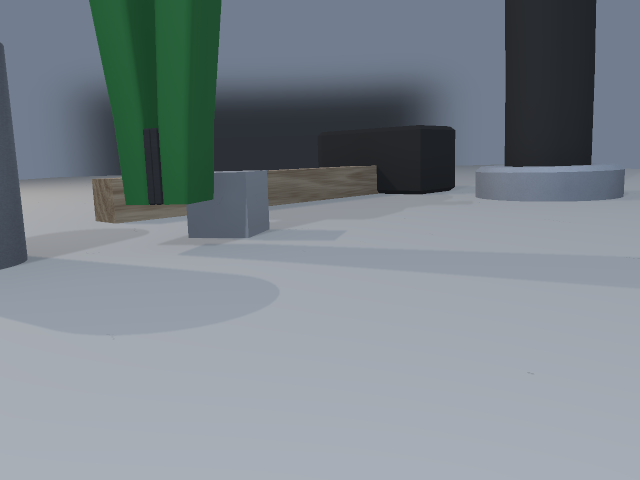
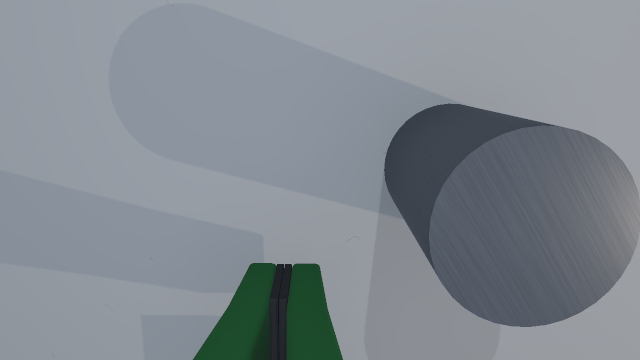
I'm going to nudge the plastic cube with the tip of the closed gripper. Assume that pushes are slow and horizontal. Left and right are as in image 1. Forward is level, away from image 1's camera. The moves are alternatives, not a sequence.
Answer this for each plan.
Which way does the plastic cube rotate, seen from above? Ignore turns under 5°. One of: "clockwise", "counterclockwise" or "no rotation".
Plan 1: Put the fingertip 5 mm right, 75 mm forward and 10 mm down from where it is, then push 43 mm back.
counterclockwise
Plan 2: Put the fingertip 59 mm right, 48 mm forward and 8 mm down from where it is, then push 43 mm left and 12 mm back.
counterclockwise
